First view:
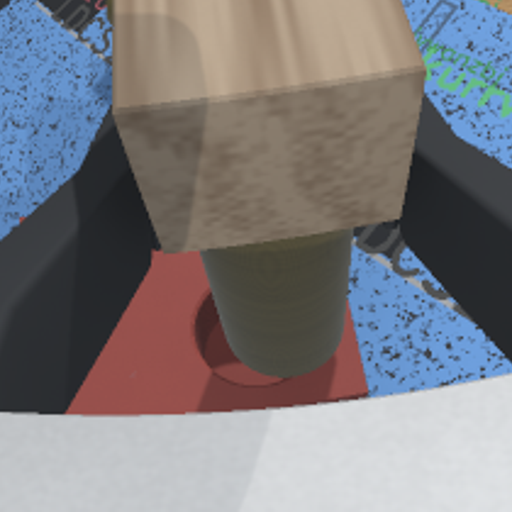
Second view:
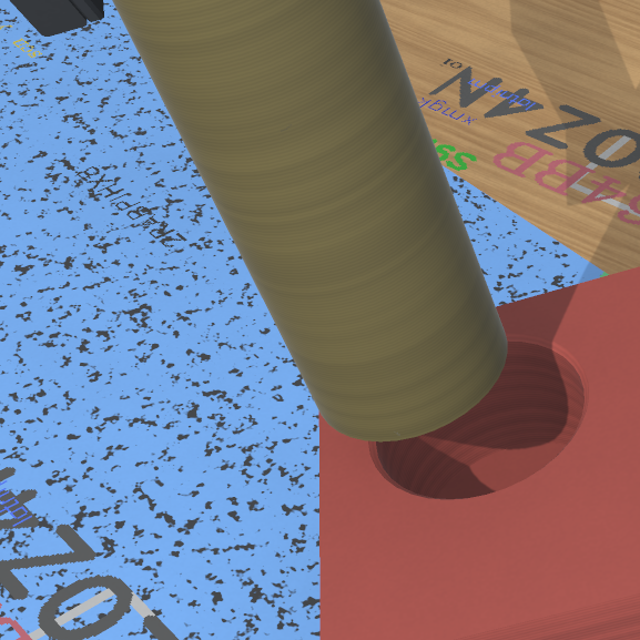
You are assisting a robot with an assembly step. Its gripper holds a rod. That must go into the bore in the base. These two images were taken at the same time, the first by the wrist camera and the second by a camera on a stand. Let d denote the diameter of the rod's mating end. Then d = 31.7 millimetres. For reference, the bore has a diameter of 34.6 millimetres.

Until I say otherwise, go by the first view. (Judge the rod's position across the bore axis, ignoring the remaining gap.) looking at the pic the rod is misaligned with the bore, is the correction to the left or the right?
to the left
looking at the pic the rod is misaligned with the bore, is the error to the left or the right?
to the right
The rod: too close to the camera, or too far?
Too close
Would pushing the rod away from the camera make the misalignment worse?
No
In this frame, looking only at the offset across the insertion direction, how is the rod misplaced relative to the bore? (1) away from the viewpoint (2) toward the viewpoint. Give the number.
2
